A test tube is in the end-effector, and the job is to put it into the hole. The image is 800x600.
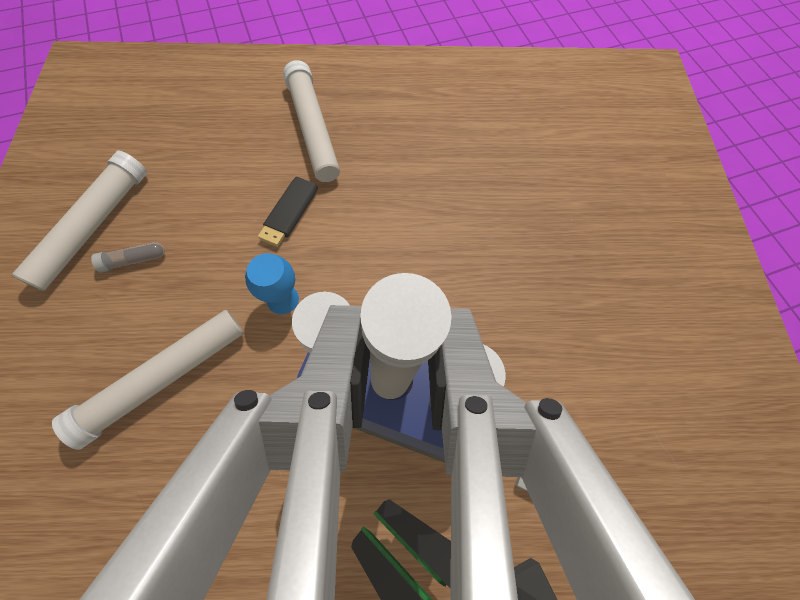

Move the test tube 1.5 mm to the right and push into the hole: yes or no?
No. Tilt the test tube's tail end 3° toward the top of the picture, pivoting on its lower end. Then make that move, and guide it straight in.
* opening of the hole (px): (393, 380)
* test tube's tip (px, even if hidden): (390, 379)
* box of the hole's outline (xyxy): [373, 360, 413, 400]
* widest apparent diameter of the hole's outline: 40 px
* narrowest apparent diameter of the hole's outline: 39 px
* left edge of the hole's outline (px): (373, 379)
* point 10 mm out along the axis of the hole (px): (393, 375)
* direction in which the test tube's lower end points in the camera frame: [-0.05, 0.32, 0.95]
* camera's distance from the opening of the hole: 18.9 cm
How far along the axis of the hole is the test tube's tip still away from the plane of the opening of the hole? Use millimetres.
Can't tell exactly when looking along the axis: about 0 to 13 mm. A look from the side would help.
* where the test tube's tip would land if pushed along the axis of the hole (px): (390, 380)
